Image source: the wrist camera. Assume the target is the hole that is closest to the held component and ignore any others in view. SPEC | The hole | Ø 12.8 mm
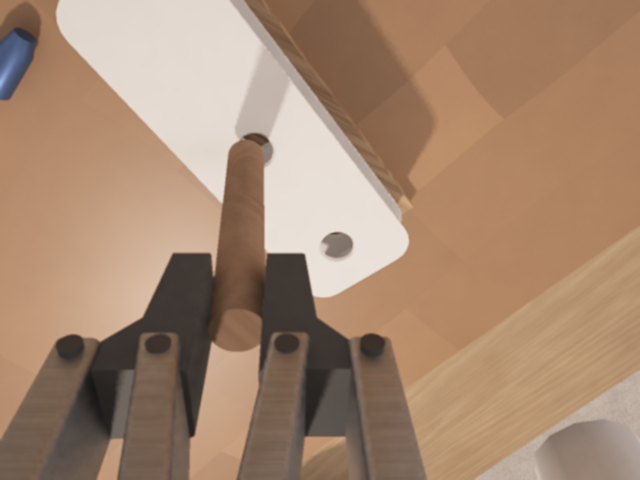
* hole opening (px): (254, 151)
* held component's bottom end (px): (246, 156)
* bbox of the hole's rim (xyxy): [235, 133, 273, 168]
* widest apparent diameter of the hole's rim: 38 px
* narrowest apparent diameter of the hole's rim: 34 px
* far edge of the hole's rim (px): (252, 167)
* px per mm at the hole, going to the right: 2.9
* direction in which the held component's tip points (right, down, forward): [-0.08, -0.55, 0.83]
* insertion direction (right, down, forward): [-0.03, -0.55, 0.83]
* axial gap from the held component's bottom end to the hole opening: 7 mm
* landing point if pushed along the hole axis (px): (247, 148)
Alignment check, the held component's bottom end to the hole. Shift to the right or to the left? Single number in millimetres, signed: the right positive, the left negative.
3
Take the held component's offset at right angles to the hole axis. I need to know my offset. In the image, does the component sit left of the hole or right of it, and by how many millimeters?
Left of it, 3 mm
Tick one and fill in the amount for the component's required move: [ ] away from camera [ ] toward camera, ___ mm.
Away from camera, 1 mm
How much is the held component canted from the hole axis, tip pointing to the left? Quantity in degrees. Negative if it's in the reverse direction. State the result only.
3
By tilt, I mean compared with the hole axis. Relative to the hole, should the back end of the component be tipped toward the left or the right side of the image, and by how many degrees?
Toward the left side, 3 degrees
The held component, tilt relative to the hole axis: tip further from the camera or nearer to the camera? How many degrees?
further, 1°
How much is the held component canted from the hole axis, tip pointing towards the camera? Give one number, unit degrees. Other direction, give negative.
-1
